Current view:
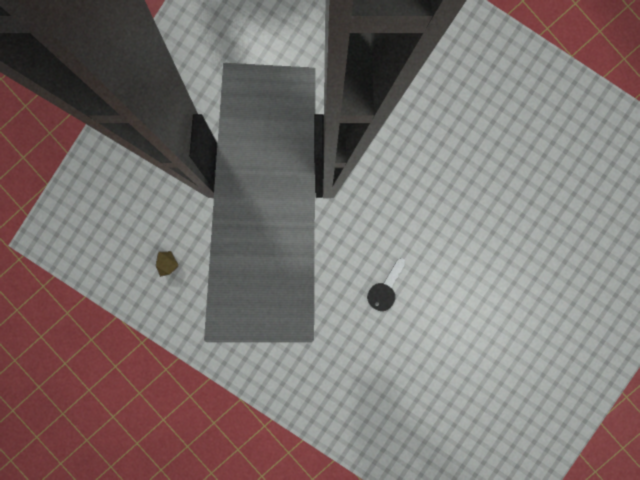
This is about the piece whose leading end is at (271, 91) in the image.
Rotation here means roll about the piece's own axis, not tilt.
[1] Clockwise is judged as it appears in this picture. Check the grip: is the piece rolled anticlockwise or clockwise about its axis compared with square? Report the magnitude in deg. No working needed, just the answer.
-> 5° clockwise
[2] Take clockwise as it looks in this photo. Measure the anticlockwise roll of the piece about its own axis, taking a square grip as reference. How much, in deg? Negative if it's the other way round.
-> -5
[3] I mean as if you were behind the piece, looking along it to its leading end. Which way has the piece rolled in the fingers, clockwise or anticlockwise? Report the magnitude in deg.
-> 5° clockwise
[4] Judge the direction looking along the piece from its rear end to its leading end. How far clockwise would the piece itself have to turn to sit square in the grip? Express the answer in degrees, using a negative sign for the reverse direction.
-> -5
